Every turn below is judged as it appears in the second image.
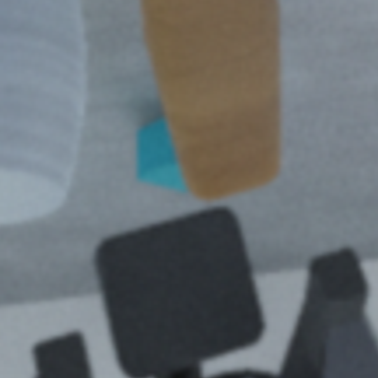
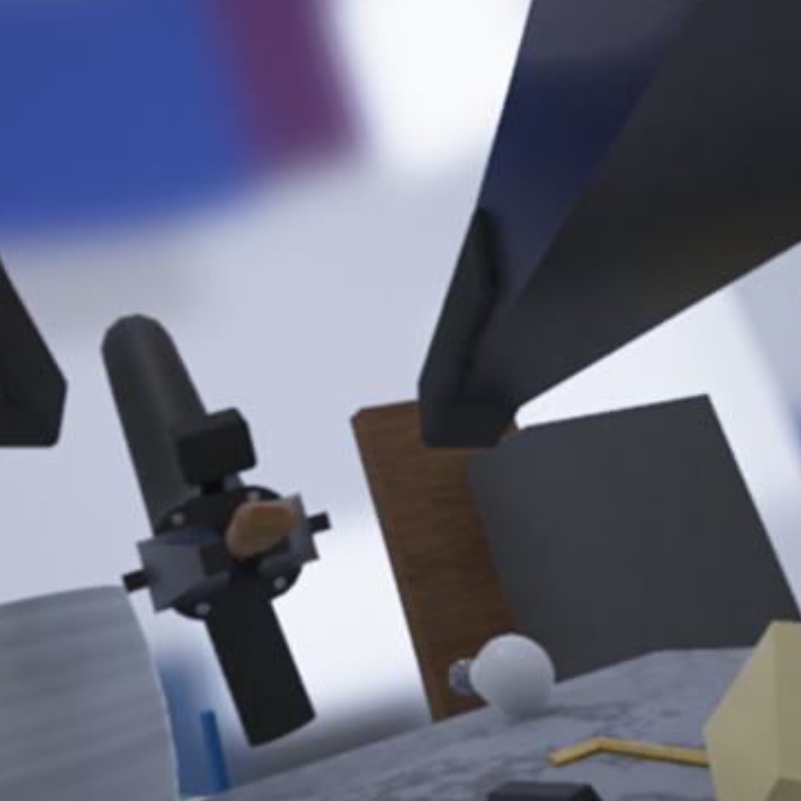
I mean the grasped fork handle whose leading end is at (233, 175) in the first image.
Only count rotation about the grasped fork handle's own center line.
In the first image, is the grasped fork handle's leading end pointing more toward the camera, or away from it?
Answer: away
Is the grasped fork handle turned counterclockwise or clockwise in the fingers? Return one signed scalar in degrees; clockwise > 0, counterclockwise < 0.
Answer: +15.9
